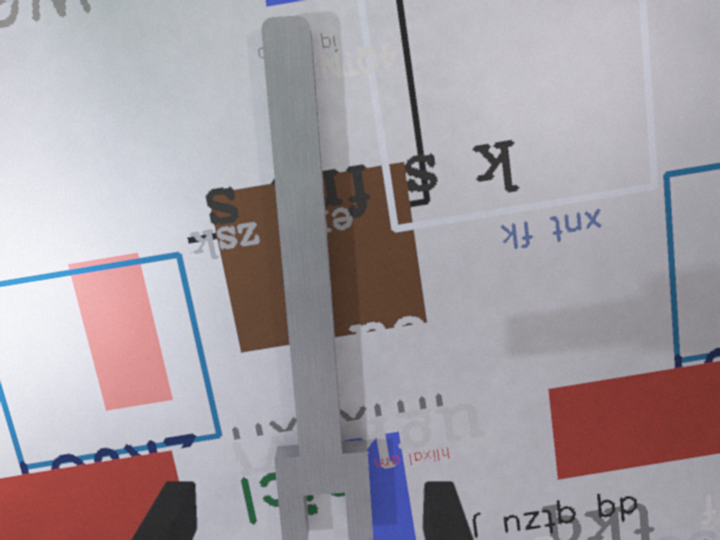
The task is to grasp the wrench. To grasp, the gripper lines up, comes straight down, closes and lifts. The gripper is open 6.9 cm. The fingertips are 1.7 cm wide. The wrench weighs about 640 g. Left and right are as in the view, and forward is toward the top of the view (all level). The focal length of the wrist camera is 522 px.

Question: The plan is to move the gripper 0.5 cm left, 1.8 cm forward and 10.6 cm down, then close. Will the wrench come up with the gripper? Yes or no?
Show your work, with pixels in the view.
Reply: Open fingertips: (246, 341) and (383, 342)
Their height above the table: 0.8 cm
Way in: clear.
The fingers overlap it by 0.5 cm from their tips.
Width at the pads: 2.2 cm
Once gripped, the pads press on it about 5° from head-on.
Weight: about 640 g
Center of mass: (311, 323), 1.0 cm horizontally from the middle of where it's gripped
The pads can hold that.
Answer: Yes

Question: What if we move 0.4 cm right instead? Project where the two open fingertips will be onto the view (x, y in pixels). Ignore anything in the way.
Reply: (210, 503) and (433, 503)

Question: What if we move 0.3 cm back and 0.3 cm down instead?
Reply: (202, 504) and (421, 504)
